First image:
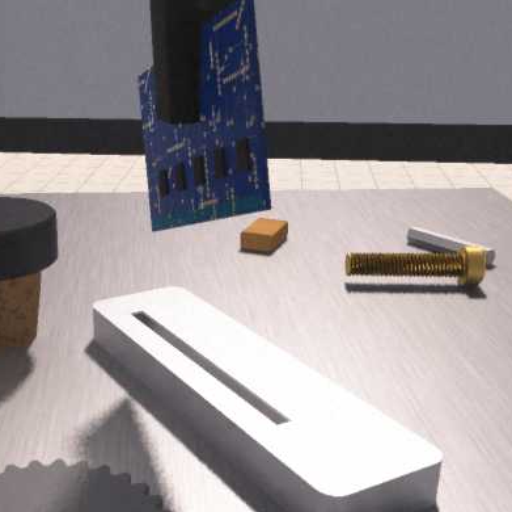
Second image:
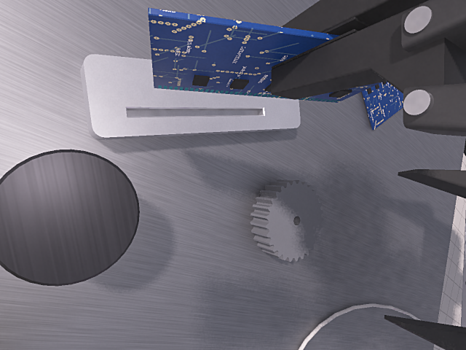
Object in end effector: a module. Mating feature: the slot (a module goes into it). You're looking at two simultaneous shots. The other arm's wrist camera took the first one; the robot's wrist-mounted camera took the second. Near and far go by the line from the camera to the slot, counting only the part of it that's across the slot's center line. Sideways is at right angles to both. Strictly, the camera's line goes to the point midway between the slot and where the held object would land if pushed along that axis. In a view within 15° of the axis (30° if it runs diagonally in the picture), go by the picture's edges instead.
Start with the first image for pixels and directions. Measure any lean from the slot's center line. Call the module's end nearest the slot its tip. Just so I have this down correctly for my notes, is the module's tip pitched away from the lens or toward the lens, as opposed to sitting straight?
Toward

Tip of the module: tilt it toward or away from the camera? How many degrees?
Away, 19°

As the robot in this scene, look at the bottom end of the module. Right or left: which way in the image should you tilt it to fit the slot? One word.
left

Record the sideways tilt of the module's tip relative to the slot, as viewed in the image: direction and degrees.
Right, 6°

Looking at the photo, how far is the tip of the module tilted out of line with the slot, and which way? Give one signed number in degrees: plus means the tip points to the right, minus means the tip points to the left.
6°
